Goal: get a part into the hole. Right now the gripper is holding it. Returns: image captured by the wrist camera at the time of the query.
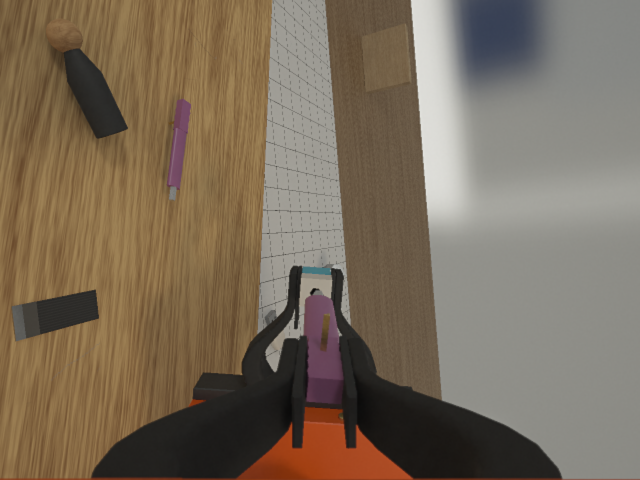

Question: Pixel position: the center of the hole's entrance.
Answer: (315, 293)
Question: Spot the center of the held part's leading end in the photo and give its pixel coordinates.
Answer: (318, 295)
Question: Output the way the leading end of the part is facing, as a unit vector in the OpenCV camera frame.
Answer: [-0.02, -0.14, 0.99]
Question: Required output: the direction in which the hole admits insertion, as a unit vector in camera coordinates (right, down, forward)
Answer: [-0.01, -0.14, 0.99]
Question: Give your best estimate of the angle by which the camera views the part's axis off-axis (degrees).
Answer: 16 degrees
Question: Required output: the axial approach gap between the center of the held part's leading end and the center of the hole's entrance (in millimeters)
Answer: 26 mm
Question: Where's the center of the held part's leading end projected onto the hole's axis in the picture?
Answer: (315, 312)
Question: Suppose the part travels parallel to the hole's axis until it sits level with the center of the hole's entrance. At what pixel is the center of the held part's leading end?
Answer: (317, 278)
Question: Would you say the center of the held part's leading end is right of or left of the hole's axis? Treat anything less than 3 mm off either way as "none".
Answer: none
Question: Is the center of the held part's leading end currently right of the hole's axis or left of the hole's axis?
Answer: Right
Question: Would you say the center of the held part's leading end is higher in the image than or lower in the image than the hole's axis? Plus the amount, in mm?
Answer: Higher, 7 mm
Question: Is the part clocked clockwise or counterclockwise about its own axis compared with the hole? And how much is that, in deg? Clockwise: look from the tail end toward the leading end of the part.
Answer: Clockwise, 1 degree
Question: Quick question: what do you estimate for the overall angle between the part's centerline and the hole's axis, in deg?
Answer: 1 degree
